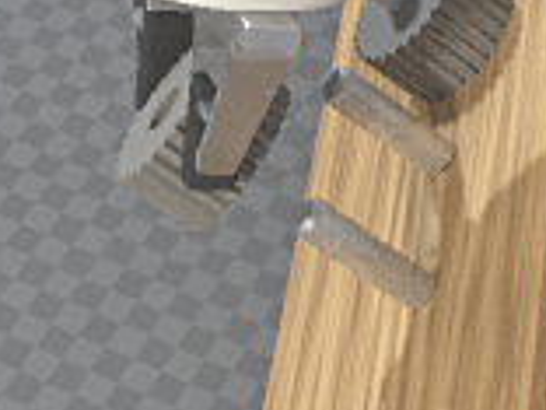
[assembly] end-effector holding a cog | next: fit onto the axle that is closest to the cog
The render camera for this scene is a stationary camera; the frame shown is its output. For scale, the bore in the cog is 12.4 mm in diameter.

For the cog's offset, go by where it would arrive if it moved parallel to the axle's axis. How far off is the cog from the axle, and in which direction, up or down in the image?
2.3 mm up

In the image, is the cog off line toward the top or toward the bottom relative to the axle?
Toward the top

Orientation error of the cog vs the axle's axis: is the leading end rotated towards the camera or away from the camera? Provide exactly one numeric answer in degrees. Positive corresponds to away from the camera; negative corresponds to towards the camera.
-9

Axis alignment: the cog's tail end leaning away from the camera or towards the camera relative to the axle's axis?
away
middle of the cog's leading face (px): [238, 158]
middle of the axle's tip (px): [303, 213]
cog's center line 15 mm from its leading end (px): [188, 124]
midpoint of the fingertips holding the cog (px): [182, 146]
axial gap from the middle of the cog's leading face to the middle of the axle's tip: 22.8 mm
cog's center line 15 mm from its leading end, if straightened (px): [191, 126]
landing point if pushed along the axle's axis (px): [308, 205]
